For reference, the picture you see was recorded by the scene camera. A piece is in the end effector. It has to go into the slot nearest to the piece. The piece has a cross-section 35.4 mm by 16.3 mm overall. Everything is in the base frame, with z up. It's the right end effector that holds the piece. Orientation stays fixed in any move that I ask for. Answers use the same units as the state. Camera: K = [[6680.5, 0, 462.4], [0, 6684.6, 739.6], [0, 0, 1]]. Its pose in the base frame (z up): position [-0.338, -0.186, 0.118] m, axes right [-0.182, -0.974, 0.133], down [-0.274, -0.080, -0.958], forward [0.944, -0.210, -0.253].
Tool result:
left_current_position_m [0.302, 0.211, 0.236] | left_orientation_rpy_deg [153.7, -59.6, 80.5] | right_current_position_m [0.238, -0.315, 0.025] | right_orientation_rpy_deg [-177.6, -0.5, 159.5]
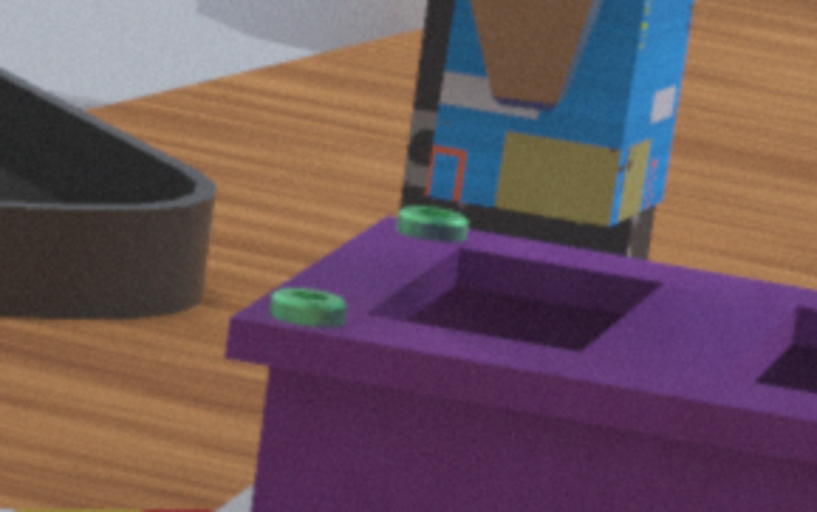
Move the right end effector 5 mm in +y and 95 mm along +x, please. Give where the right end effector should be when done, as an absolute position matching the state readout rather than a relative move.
[0.333, -0.310, 0.025]
